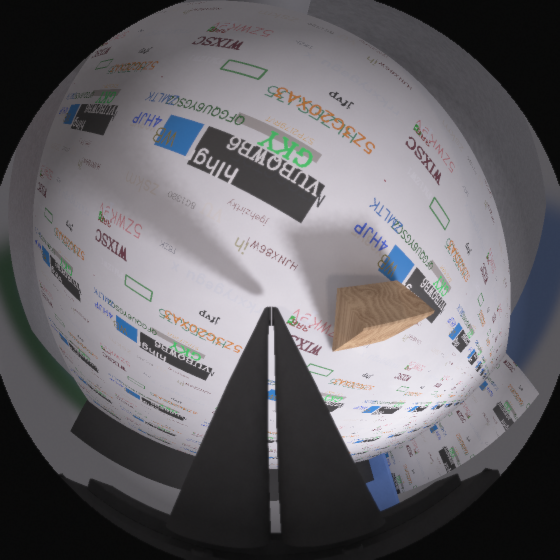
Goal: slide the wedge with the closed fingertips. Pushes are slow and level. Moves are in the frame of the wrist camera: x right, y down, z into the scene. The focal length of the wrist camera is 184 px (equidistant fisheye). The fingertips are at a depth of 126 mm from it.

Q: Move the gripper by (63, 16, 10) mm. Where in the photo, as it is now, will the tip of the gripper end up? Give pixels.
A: (351, 325)

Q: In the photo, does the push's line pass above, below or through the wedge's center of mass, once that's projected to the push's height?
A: Below it

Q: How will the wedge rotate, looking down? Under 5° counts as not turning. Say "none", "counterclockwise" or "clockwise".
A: counterclockwise
